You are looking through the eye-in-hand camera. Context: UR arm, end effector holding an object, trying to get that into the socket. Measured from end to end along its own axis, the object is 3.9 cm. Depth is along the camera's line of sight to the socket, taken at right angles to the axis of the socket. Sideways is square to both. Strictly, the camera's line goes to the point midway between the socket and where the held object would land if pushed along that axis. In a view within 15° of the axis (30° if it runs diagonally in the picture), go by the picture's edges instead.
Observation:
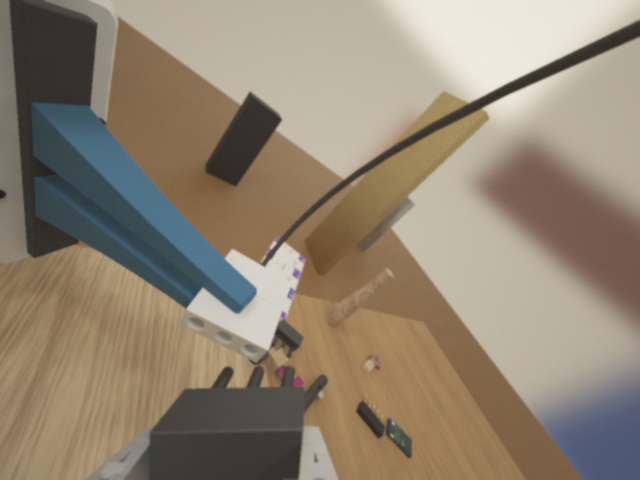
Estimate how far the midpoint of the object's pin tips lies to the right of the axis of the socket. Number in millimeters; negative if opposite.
18.2
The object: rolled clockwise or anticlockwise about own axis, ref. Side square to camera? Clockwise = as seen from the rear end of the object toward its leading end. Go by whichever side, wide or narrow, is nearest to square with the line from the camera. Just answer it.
Anticlockwise
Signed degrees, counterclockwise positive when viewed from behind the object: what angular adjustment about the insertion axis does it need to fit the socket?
-34
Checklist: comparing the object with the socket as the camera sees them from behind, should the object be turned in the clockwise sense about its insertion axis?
Yes
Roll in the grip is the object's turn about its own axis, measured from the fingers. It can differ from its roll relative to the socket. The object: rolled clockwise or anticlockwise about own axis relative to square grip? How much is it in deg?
Clockwise, 1 degree
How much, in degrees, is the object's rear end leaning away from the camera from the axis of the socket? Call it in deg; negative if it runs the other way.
-32
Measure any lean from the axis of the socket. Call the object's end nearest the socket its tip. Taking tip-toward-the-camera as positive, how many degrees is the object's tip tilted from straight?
-32 degrees
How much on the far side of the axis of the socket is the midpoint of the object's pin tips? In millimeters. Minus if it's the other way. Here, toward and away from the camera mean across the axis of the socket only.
2.9
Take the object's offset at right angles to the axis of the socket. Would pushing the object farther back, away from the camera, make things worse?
Yes
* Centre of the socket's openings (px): [223, 337]
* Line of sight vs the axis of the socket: 59 degrees
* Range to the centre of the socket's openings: 11.7 cm
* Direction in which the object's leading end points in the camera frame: [-0.05, -0.03, 1.00]
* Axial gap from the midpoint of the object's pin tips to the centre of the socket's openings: 6.3 mm
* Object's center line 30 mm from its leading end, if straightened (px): [224, 467]
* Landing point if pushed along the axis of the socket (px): [263, 357]
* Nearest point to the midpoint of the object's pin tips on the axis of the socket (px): [216, 351]
